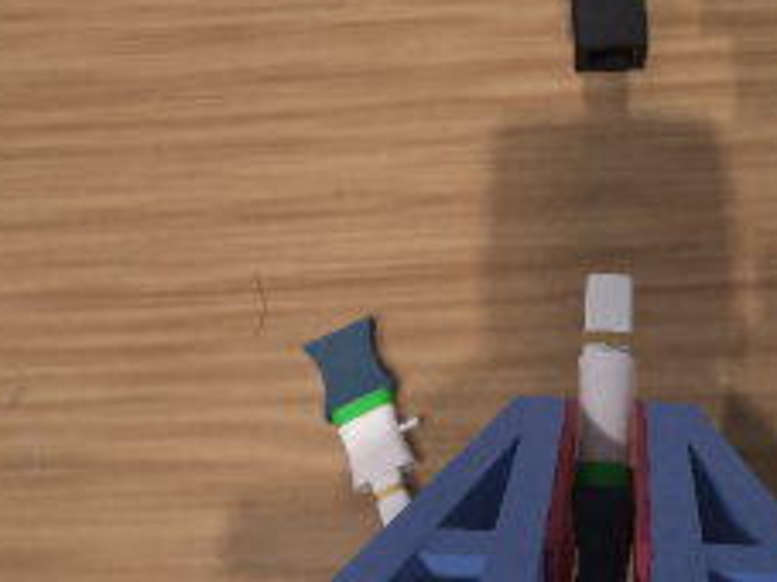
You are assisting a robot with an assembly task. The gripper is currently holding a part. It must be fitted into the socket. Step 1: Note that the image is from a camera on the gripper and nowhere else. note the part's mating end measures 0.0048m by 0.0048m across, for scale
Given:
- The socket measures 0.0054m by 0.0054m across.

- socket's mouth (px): [610, 58]
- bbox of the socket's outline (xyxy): [587, 49, 634, 67]
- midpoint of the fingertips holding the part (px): [604, 481]
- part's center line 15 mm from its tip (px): [606, 428]
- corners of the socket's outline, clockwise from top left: [588, 51], [634, 49], [631, 66], [587, 67]
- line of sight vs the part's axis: 61.0°
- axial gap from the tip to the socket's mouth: 26.0 mm
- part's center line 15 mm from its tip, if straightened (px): [619, 440]
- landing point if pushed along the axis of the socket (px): [596, 57]
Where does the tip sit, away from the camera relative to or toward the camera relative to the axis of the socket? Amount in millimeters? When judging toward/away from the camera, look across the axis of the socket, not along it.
0.9 mm toward
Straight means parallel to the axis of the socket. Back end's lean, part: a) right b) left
b
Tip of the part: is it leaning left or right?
Right.
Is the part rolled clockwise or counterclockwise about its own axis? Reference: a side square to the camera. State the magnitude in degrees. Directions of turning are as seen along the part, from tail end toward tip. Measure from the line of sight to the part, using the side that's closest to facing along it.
Unclear from this view: probably between 5.0° clockwise and 30.0° counterclockwise. A closer look or another angle would help.
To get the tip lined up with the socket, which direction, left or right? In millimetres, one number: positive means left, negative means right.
-1.7
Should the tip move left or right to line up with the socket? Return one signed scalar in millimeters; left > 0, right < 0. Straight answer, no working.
-1.7
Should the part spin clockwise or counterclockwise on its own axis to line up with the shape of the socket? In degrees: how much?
Can't tell exactly from this view: somewhere between 25.0° clockwise and 10.0° counterclockwise. A closer look or another angle would help.
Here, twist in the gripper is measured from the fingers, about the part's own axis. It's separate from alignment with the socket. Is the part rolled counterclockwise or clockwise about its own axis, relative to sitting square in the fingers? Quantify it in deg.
Unclear from this view: somewhere between 6.0° clockwise and 29.0° counterclockwise. A closer look or another angle would help.
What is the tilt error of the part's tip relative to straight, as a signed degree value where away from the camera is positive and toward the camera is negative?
+19.8°
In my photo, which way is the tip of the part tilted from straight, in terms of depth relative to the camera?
Away from the camera
